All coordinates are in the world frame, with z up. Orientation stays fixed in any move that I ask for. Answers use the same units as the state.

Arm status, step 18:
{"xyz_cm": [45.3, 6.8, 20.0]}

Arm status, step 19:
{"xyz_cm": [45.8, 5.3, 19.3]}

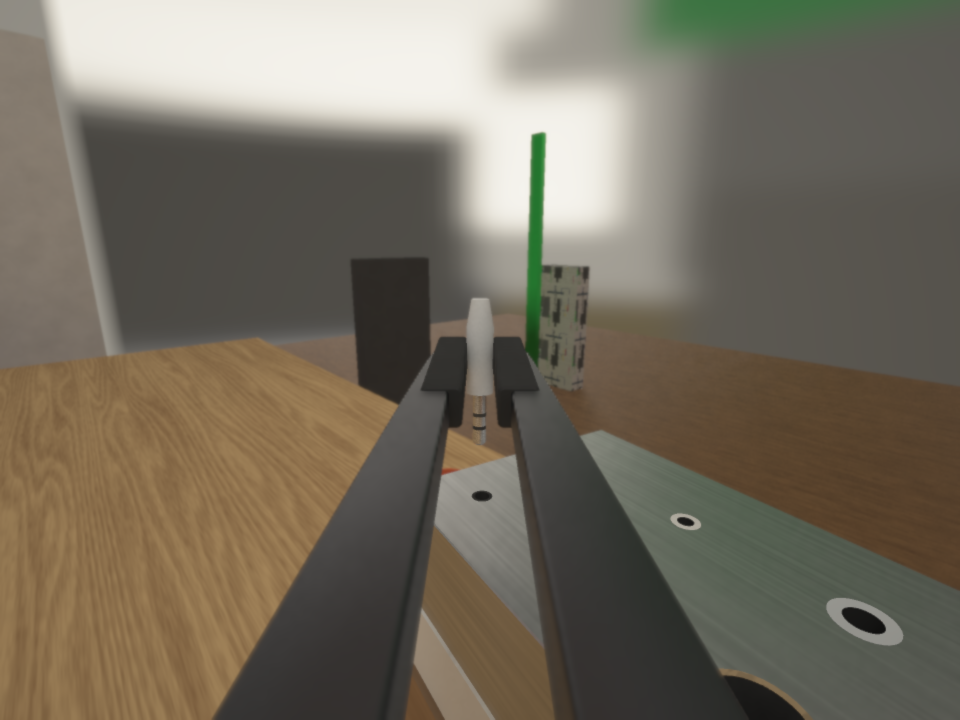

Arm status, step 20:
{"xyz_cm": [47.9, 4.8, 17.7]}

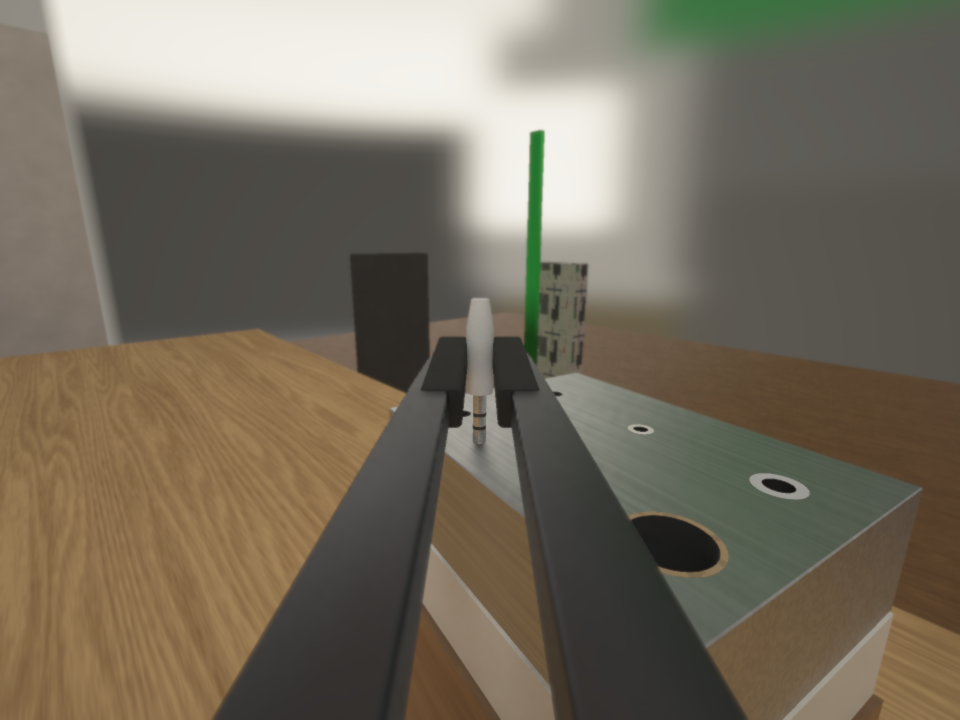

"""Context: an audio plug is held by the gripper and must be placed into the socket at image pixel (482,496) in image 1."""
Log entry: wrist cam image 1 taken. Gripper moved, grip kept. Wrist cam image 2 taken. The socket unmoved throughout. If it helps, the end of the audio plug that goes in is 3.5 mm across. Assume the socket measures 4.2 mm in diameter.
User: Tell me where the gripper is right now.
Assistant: [47.9, 4.8, 17.7]
